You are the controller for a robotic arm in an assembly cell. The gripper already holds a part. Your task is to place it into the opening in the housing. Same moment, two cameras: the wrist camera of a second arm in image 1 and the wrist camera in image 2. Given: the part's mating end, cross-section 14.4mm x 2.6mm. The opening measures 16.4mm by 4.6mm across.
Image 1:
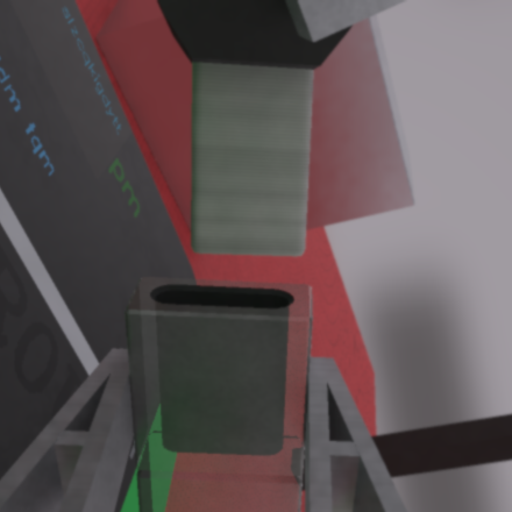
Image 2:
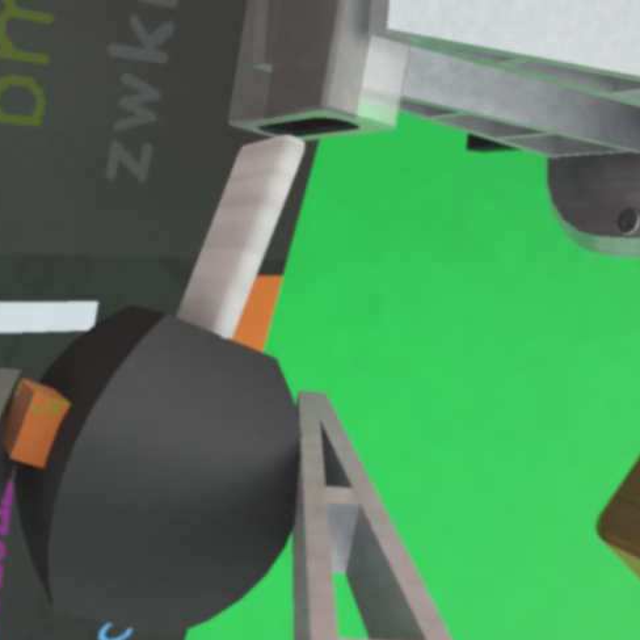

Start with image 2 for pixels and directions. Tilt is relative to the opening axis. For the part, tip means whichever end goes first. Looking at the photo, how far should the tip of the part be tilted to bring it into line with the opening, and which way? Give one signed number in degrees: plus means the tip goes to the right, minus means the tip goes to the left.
-11°
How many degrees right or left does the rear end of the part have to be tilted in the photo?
11° right.
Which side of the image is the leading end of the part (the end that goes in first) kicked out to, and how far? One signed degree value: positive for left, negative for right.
-11°
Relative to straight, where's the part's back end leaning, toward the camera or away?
It's leaning toward the camera.
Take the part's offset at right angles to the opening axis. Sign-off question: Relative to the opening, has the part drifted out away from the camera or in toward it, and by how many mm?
In toward the camera, 5 mm
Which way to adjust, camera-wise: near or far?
Far.
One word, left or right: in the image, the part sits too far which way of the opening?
left
